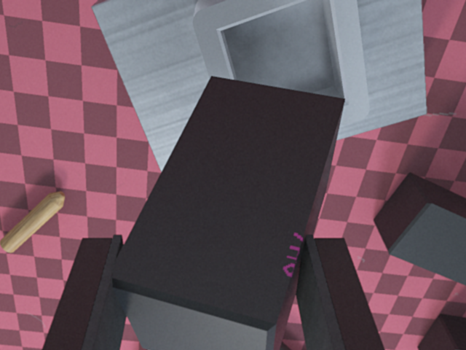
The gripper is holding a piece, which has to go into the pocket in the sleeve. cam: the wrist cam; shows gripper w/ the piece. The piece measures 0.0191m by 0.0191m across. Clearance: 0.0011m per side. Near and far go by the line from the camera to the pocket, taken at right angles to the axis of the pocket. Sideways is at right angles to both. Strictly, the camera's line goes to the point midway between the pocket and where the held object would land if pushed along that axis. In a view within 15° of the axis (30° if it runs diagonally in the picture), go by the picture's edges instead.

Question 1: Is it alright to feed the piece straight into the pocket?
No. Swing the piece's rear end 25.6 degrees right and 13.6 degrees closer to the camera, pivoting on its tip. Roll it 17.9 degrees counterclockwise, as seen from its rear end. Shift the piece 5.2 mm right. Then push it straight in.
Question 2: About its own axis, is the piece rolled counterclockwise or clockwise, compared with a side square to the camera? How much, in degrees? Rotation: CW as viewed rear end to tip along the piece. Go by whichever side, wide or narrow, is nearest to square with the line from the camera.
13.5 degrees counterclockwise
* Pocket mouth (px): (285,68)
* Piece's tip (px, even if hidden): (274,135)
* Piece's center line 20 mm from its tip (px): (235,236)
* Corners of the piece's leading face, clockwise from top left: (218,77), (340,98), (322,185), (223,164)
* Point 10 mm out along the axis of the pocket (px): (291,83)
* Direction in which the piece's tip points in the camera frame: [0.33, -0.83, 0.46]
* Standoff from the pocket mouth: 30.8 mm
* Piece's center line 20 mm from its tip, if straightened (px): (289,199)
